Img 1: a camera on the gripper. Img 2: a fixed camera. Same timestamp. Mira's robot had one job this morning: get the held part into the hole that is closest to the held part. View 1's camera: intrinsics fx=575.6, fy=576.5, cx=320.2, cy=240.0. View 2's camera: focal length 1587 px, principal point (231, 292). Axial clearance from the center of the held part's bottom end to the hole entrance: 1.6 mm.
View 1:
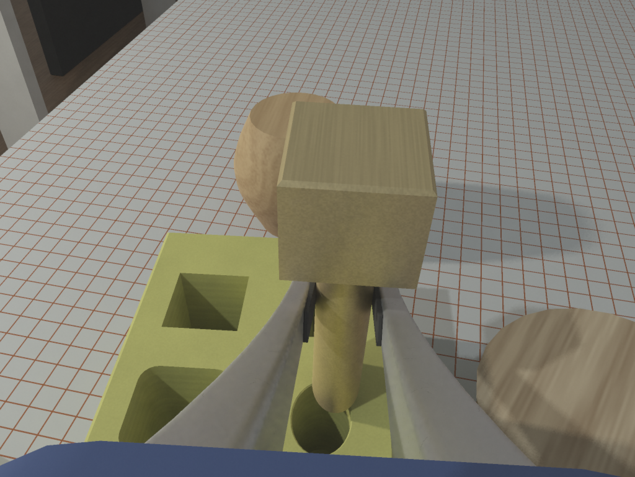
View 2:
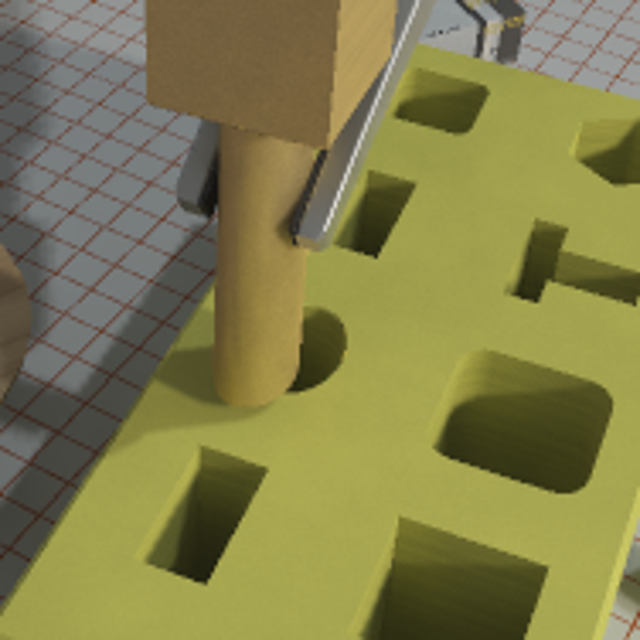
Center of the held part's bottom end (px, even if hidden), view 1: (335, 383)
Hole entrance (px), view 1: (321, 416)
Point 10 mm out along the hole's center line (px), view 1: (321, 399)
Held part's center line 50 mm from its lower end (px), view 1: (344, 286)
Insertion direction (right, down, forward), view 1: [-0.01, 0.75, 0.67]
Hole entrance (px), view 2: (296, 347)
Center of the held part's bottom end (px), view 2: (255, 373)
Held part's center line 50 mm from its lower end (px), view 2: (266, 169)
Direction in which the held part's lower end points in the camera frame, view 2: [-0.03, 0.77, 0.64]
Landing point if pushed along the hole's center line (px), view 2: (255, 379)
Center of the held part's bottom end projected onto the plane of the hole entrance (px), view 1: (335, 386)
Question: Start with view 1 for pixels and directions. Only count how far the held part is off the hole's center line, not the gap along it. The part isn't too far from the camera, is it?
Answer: Yes, it is.
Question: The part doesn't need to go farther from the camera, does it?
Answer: No, it doesn't.
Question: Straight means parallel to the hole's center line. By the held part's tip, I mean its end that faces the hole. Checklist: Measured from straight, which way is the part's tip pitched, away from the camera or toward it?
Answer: The tip is pitched 2° away from the camera.
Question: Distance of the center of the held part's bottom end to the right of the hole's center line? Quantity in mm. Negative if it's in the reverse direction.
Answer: +4
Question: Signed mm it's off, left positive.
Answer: -4 mm
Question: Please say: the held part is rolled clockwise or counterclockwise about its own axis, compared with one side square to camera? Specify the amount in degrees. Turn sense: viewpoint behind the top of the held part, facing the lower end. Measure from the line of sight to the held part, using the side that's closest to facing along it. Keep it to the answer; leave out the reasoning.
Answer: Counterclockwise, 2°
